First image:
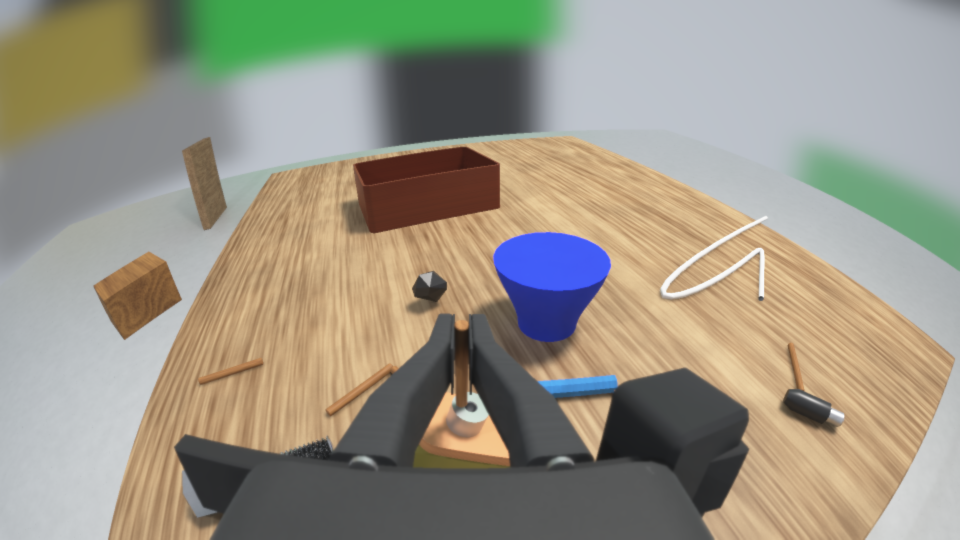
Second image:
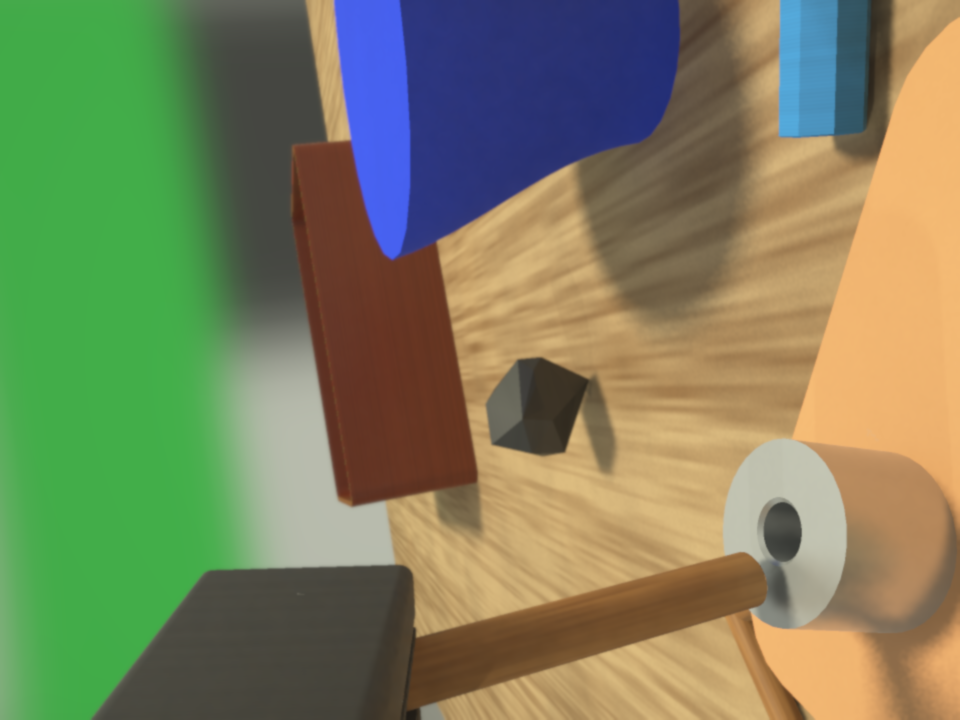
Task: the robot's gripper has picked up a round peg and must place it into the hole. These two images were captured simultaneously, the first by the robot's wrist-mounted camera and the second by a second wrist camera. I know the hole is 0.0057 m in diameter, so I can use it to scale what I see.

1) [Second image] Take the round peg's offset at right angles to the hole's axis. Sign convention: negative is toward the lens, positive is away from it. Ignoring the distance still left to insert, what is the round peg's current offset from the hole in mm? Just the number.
2
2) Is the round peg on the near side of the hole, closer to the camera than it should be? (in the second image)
No
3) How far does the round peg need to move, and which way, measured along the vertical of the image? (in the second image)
5 mm toward the top
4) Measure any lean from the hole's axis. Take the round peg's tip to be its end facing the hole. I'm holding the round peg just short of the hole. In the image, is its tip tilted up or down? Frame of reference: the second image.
Up
